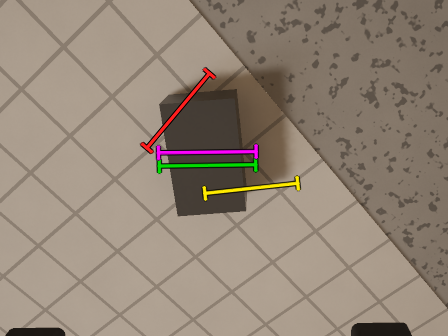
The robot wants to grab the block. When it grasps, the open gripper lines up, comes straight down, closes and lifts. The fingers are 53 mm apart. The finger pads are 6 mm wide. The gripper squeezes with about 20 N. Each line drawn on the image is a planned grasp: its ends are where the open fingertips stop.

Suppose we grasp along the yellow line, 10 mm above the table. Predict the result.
A finger hits the block on the way in.
